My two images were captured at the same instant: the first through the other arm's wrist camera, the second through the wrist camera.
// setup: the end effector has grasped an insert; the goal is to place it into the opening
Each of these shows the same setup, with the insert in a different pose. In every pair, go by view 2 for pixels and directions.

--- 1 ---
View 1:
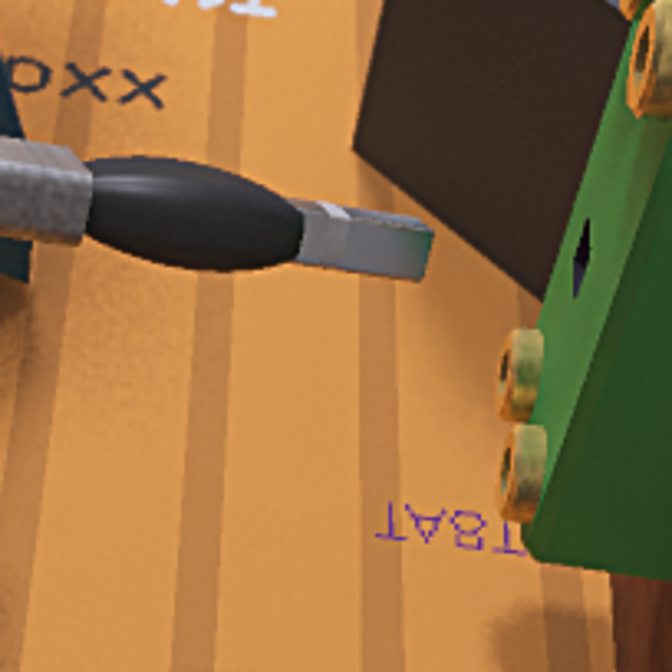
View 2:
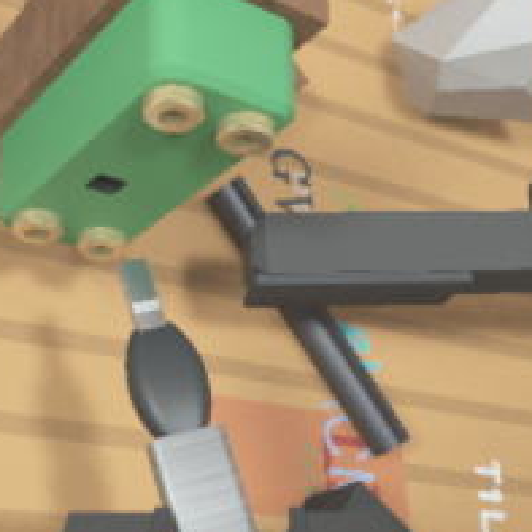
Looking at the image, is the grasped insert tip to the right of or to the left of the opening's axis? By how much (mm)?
right, 3.4 mm
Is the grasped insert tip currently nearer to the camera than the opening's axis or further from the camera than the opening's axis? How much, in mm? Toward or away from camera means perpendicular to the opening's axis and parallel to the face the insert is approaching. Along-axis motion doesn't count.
further, 0.4 mm
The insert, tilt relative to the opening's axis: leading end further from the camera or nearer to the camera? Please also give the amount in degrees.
further, 4°
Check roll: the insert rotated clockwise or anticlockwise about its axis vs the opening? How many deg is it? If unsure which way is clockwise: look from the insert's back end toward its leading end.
anticlockwise, 27°
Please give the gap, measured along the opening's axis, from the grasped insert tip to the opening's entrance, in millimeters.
11.0 mm

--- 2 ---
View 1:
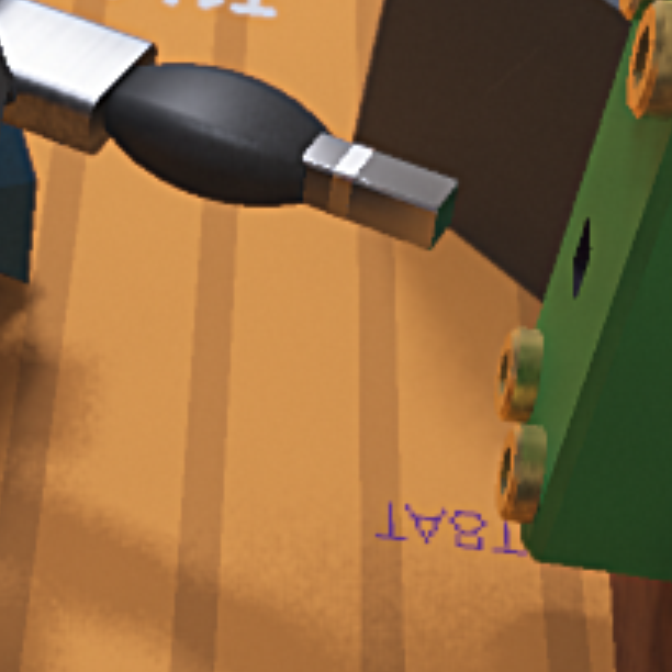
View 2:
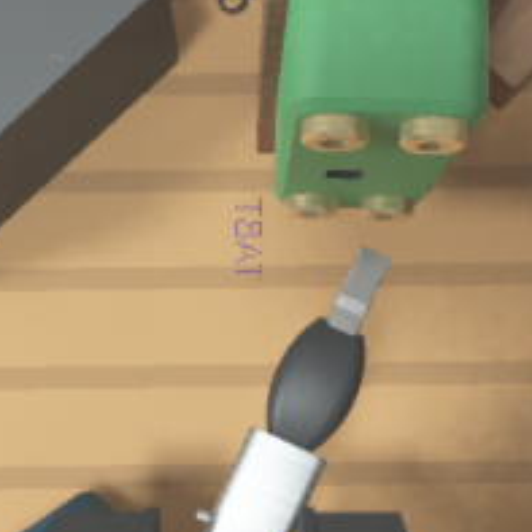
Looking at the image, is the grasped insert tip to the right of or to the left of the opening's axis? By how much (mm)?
right, 3.7 mm
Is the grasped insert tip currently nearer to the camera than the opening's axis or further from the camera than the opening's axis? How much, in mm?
nearer, 4.1 mm
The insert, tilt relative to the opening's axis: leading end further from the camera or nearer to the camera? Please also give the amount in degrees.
nearer, 1°
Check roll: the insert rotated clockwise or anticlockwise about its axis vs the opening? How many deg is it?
0°
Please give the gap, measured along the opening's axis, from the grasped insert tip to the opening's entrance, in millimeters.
10.0 mm

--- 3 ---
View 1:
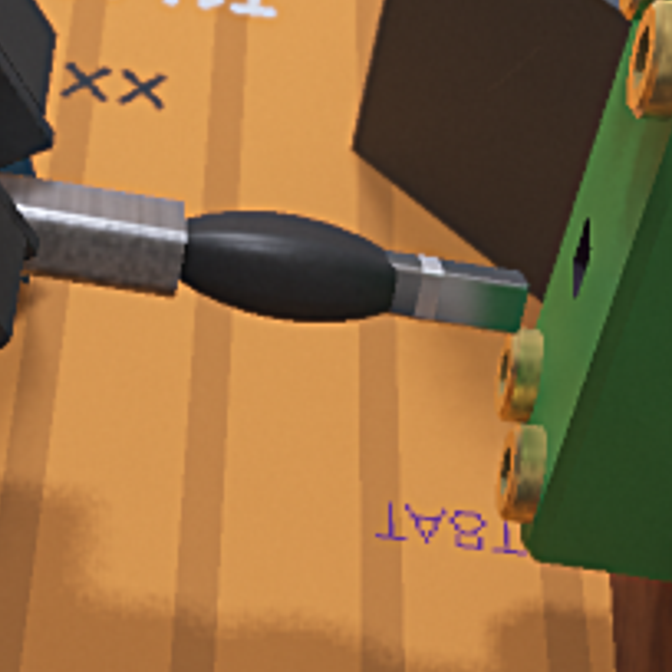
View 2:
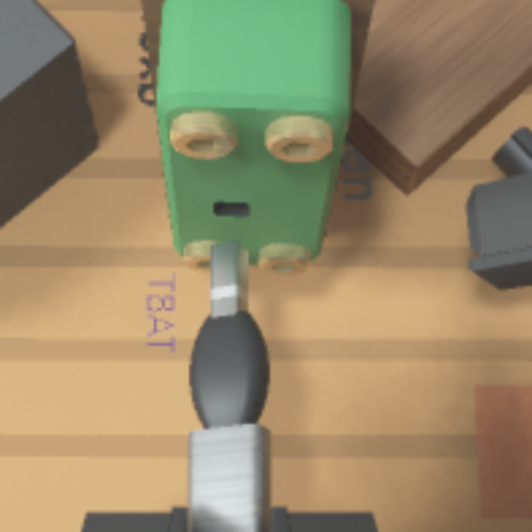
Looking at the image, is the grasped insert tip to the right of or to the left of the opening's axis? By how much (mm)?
left, 0.1 mm
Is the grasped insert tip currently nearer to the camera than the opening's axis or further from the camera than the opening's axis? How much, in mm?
further, 4.8 mm
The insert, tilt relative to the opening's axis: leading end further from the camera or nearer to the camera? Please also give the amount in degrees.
further, 3°
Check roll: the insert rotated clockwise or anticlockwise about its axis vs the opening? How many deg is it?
anticlockwise, 24°
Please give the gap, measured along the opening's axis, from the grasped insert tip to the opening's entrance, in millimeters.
3.0 mm

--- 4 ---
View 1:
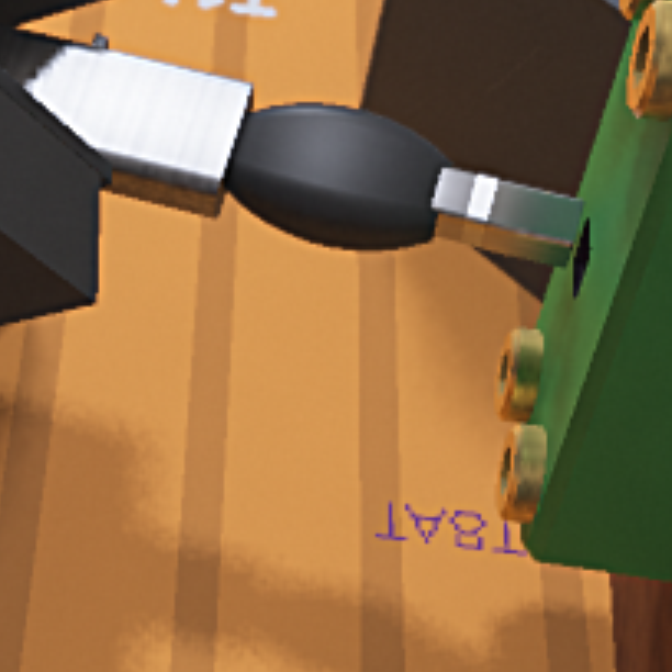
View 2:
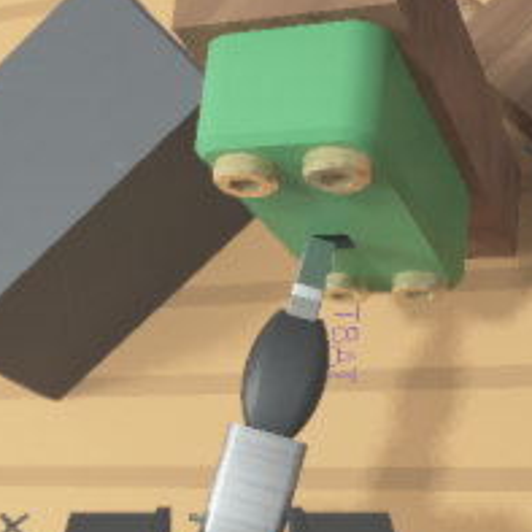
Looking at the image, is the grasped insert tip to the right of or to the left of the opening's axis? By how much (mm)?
left, 1.5 mm
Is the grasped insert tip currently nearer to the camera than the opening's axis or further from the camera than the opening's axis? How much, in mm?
nearer, 0.4 mm
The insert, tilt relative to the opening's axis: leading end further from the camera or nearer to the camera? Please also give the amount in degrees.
nearer, 5°
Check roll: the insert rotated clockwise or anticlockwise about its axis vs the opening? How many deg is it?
clockwise, 22°
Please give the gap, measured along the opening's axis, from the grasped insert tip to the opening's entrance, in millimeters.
0.6 mm

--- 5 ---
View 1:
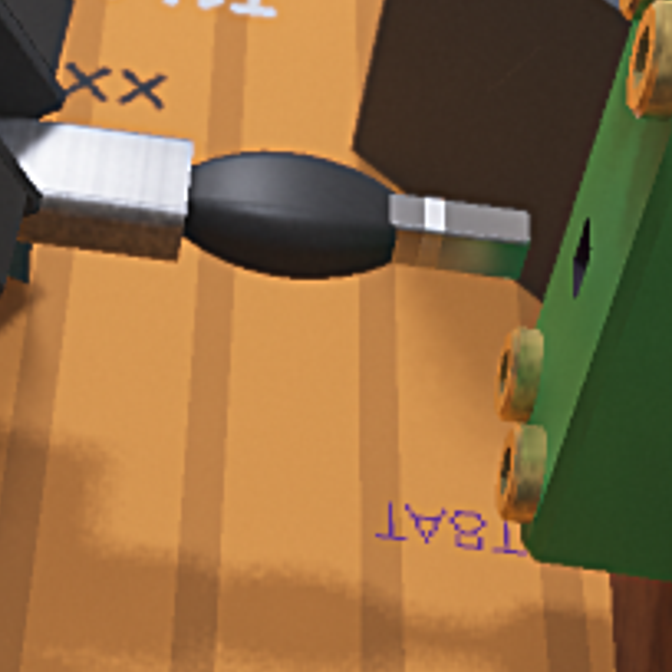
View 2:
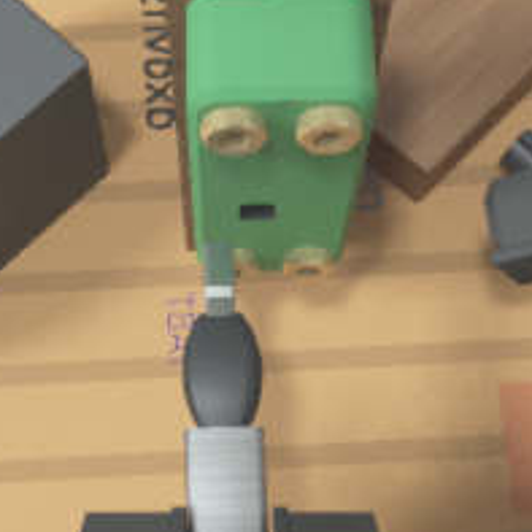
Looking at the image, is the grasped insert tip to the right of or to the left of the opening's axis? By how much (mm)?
left, 4.8 mm
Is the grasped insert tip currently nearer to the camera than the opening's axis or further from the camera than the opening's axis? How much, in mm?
further, 3.5 mm
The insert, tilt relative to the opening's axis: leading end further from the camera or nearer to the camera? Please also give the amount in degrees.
0°
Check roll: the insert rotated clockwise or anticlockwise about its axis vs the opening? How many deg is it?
0°
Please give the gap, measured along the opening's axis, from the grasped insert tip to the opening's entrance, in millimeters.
3.0 mm
